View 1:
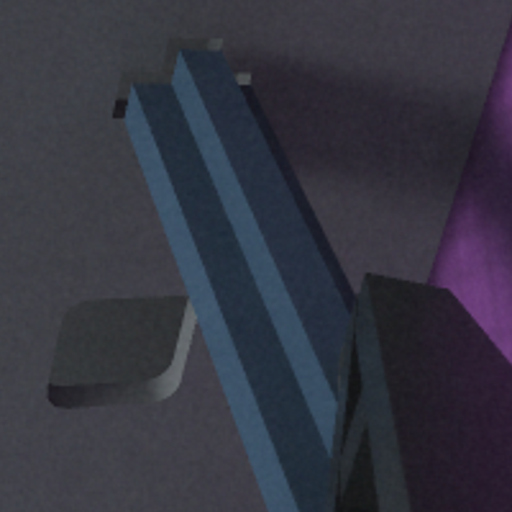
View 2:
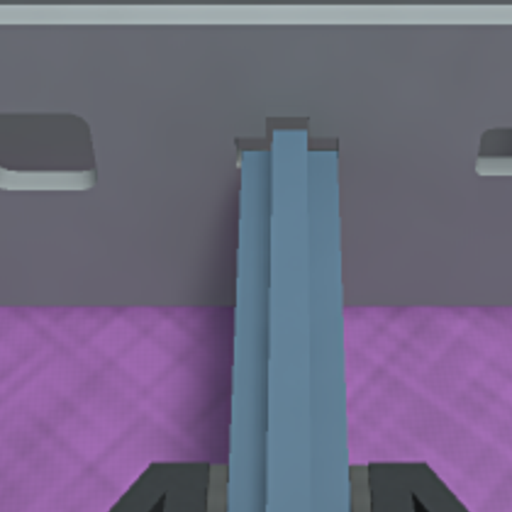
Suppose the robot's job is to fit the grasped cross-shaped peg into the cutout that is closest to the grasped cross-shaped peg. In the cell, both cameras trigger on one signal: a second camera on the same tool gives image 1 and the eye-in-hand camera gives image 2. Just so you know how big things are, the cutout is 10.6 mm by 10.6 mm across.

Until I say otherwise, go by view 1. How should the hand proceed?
It's lined up and straight, so guide it straight in.
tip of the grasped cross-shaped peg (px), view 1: (188, 102)
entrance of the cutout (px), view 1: (182, 95)
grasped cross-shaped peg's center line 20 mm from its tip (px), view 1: (262, 273)
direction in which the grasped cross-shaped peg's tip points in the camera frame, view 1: [-0.34, -0.46, 0.82]
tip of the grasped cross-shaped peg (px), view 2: (289, 162)
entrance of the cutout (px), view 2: (287, 152)
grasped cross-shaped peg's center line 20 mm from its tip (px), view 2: (289, 327)
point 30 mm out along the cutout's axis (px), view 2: (287, 413)
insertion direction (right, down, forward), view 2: [0.00, -0.70, 0.72]
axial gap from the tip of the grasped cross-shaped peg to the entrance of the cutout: 1.2 mm
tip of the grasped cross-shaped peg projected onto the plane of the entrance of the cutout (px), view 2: (289, 153)
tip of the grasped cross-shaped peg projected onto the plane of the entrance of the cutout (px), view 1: (184, 93)
